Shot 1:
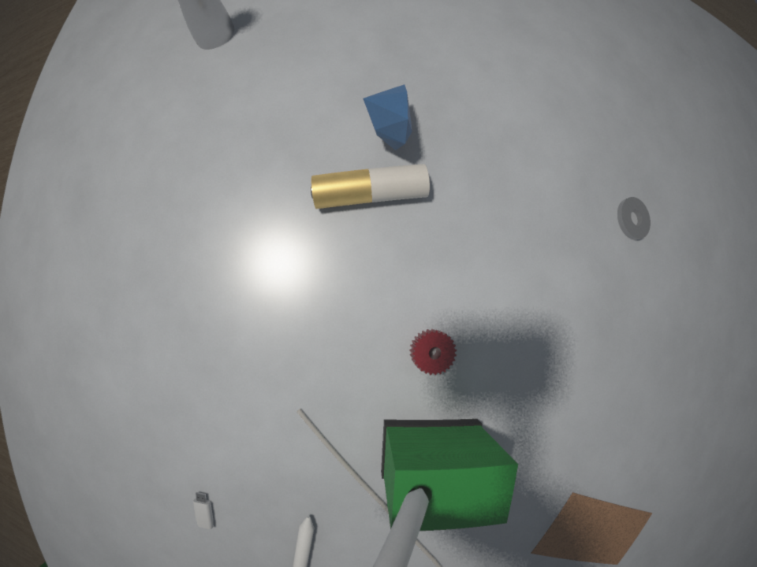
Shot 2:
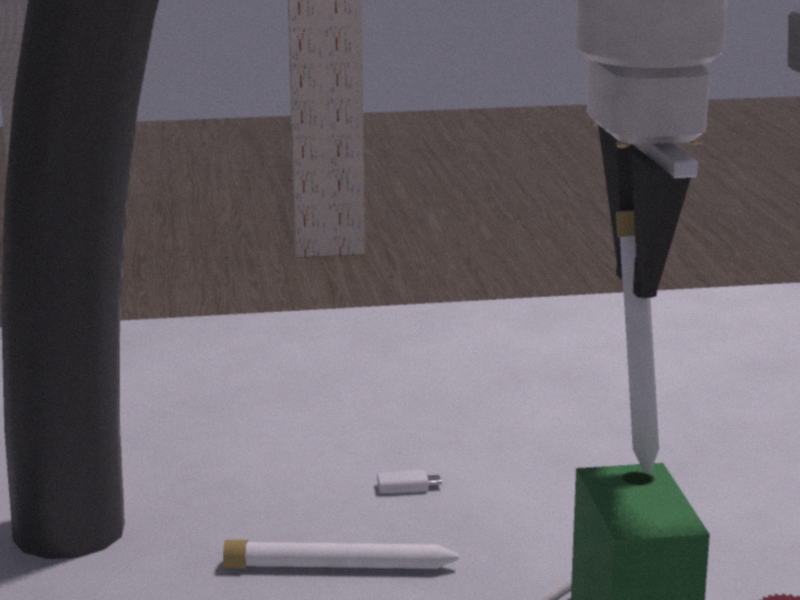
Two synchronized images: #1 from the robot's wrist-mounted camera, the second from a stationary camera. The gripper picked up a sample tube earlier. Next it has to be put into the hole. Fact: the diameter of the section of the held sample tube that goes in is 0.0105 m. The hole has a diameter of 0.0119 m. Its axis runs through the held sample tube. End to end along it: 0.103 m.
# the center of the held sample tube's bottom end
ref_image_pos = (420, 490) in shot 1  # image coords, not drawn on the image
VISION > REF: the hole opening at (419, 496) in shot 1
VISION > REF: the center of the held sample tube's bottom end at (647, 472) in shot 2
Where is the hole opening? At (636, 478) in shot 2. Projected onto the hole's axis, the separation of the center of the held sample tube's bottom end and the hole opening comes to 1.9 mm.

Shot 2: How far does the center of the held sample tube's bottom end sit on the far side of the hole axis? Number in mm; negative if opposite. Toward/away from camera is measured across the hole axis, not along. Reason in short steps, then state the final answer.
Shot 2: leading end at (647, 472), hole at (636, 478)
Shot 1: leading end at (420, 490), hole at (419, 496)
Let g be the gap along the axis, d the offset away from shot 2's camera, and s the offset to the right in shot 2
s ≈ 4.0 mm
In shot 2 it looks 2.4 mm out along the axis: 0.9 g + 0.44 d = 2.4
In shot 1 it looks 1.1 mm across the axis (right is positive): -0.82 d + 0.58 s = 1.1
Solving: g = 1.9 mm, d = 1.5 mm
Final answer: 1.5
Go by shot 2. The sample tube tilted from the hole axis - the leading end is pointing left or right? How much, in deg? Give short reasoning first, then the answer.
Leading end at (647, 472)
50 mm back along its center line: (640, 346)
If it were straight, that would be at (654, 354)
The difference has a component of 14.6 px left
At about 2.62 px/mm, that's 14.6 / 2.62 = 5.6 mm
Its rear end leans asin(5.6 / 50) = 6° that way, so its leading end points right
Final answer: right, 6°
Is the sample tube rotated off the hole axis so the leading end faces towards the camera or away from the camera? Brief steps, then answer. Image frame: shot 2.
If it were straight, the sample tube would be seen about 64° from end-on
It's seen about 81° from end-on
Its rear end leans 81 - 64 = 17° away from the camera, so its leading end points towards the camera
Final answer: towards
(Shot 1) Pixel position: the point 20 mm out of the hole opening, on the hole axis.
(426, 519)
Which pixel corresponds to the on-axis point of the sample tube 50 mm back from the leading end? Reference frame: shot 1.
(393, 558)
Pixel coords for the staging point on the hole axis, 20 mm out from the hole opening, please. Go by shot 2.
(639, 431)
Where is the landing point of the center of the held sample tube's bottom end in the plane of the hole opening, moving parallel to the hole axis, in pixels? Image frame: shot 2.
(647, 477)
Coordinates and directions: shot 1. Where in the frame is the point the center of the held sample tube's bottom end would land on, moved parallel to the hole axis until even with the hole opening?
(419, 488)
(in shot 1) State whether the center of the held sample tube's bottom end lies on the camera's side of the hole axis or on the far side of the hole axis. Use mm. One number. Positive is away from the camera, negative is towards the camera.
-4.1
